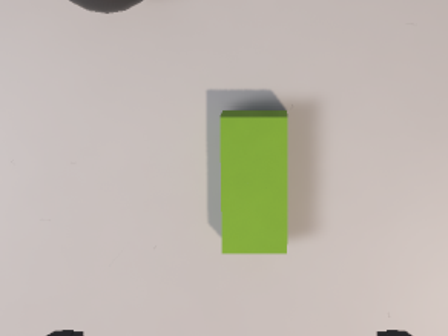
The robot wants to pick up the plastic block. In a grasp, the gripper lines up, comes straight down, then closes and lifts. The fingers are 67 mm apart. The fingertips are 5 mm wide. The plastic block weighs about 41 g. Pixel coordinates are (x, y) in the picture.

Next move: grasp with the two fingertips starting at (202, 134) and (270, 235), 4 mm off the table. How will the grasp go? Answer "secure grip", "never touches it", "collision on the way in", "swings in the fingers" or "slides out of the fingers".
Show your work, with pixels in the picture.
Way in: a finger hits the plastic block at (275, 245).
Answer: collision on the way in
